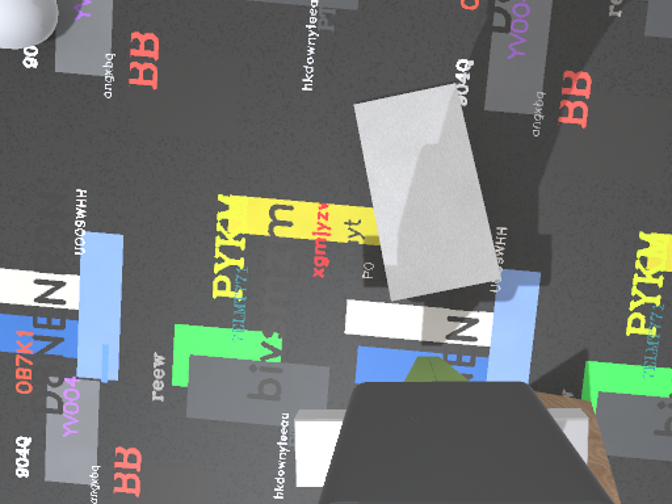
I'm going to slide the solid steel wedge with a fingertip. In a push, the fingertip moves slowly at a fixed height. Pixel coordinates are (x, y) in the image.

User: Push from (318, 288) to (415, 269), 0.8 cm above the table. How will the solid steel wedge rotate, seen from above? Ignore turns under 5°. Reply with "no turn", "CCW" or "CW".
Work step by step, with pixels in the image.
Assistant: In the image, it goes mostly right.
The center of mass is at (428, 213).
The push's line passes below the center of mass.
Pushing right, below the center of mass, turns it counterclockwise.
Answer: CCW
